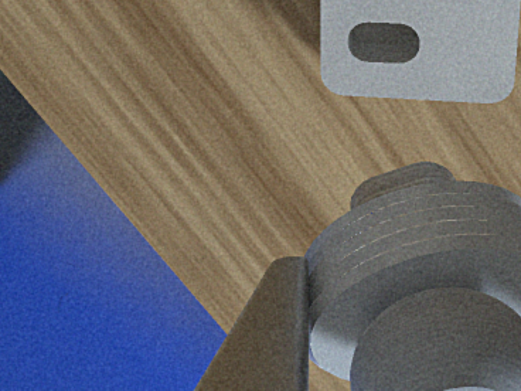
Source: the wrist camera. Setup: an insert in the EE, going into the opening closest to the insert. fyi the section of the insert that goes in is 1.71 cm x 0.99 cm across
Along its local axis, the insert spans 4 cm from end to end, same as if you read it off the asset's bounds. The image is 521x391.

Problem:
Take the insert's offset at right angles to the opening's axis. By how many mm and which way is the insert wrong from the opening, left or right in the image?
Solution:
5.2 mm right

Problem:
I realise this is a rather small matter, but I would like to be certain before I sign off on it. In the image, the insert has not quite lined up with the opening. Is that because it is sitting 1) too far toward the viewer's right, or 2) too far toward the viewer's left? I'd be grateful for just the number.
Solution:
1

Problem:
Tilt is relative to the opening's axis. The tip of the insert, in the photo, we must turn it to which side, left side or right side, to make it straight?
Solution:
right

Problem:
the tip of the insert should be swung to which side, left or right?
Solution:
right

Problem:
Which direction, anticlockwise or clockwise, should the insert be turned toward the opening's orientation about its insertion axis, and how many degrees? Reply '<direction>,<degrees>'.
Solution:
clockwise,20

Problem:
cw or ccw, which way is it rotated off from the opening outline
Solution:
ccw

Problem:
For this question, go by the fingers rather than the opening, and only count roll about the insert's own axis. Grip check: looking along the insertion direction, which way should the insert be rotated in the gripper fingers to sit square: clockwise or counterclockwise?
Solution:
Clockwise
